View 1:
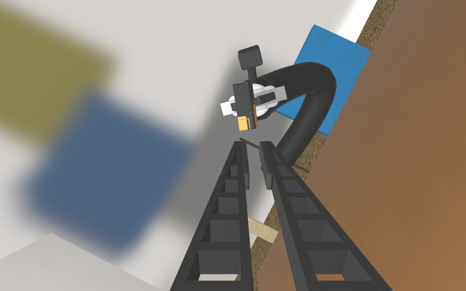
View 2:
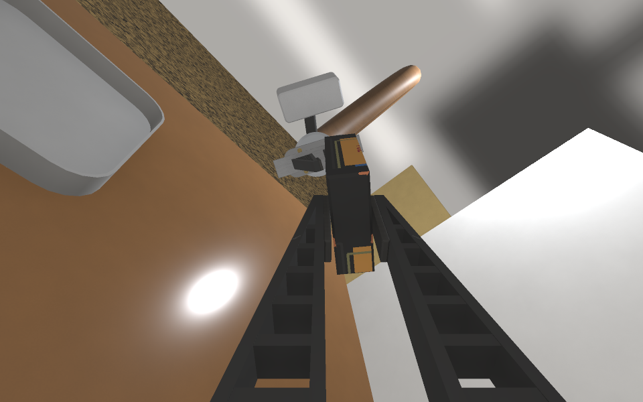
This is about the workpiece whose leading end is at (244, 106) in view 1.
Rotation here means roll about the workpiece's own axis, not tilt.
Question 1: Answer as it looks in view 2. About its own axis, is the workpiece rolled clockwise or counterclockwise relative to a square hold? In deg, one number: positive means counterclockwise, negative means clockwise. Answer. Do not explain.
6
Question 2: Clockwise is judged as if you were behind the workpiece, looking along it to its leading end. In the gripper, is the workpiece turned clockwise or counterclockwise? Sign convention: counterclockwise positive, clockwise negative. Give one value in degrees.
6
